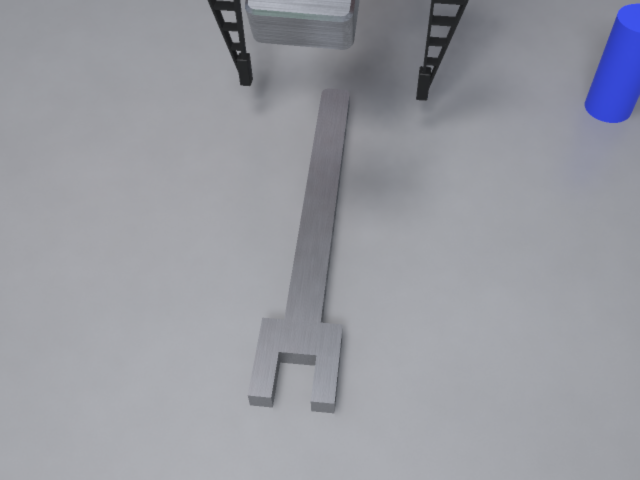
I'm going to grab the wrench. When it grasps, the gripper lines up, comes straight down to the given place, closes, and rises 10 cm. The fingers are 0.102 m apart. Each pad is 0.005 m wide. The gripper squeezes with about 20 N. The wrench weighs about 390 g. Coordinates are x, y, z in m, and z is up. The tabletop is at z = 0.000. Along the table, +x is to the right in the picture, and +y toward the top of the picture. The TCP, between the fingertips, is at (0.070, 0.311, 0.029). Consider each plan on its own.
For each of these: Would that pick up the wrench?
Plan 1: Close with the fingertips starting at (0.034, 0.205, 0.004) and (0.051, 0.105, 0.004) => Yes.
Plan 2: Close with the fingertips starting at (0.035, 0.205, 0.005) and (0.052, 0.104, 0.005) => Yes.
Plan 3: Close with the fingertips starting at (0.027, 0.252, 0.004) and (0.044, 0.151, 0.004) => No.
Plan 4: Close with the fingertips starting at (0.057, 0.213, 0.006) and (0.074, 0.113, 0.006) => No.
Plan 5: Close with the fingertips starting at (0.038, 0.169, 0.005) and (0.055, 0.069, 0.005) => Yes.
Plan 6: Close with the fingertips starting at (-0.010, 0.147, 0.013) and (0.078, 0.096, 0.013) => No.
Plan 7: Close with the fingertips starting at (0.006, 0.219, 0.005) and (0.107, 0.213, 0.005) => Yes.
